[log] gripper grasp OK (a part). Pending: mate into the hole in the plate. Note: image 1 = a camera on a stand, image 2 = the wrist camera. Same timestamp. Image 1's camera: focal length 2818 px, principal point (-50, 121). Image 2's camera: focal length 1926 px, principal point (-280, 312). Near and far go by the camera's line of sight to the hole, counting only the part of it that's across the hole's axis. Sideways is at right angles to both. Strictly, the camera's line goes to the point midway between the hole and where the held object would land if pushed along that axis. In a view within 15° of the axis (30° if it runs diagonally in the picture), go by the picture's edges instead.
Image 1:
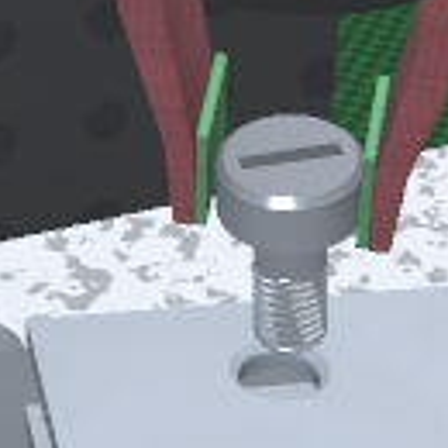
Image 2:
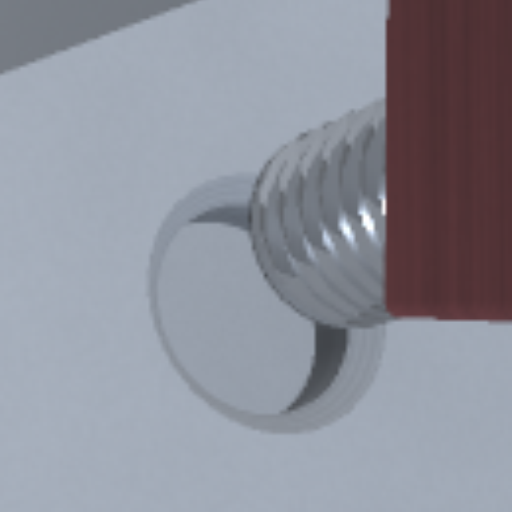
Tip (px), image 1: (290, 330)
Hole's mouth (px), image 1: (279, 369)
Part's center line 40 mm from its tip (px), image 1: (290, 184)
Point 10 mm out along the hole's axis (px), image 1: (282, 331)
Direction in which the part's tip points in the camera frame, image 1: [0.07, 0.79, 0.61]
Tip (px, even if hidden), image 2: (336, 230)
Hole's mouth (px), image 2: (268, 301)
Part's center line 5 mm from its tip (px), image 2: (374, 217)
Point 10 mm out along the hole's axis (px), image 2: (344, 267)
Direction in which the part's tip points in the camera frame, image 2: [-0.26, 0.15, 0.95]
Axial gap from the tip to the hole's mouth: 8 mm
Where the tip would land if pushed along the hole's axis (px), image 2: (276, 259)
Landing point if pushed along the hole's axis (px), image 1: (287, 360)
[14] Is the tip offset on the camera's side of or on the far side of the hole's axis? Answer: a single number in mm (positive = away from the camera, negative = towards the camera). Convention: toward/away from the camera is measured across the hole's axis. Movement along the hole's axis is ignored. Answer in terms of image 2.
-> 3
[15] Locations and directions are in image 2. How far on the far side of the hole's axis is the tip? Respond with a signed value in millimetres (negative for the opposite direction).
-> 3
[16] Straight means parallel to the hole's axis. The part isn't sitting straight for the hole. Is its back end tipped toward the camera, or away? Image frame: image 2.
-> Toward
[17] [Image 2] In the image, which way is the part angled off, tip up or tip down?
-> Tip up
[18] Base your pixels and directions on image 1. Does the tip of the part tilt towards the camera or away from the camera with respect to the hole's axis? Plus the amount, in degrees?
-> Away, 6 degrees
